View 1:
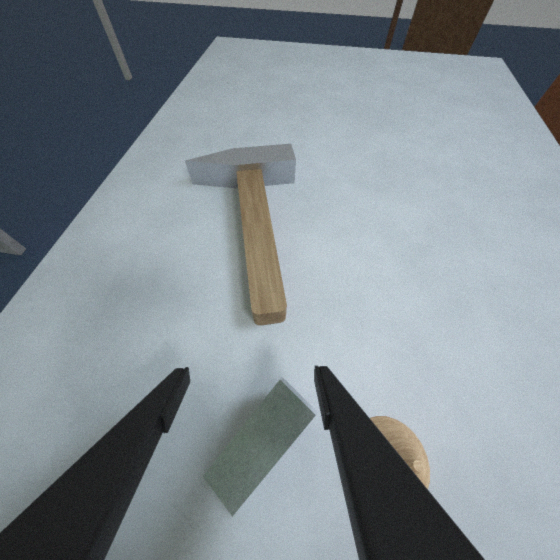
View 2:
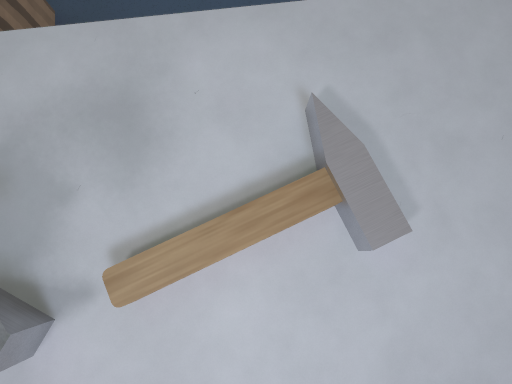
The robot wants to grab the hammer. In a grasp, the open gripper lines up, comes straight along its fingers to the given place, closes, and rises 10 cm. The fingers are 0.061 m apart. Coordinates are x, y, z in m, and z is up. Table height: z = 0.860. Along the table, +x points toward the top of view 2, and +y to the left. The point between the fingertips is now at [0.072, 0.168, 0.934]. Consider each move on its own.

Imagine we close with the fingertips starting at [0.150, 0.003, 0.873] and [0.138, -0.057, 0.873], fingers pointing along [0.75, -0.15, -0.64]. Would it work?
No.

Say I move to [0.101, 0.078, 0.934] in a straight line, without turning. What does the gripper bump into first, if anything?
Nothing

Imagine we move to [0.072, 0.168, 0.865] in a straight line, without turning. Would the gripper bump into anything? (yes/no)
yes

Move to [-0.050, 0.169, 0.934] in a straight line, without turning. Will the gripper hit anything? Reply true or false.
false

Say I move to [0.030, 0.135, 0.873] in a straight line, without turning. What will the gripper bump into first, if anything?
The steel wedge

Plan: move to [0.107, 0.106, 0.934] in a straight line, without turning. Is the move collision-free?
Yes.
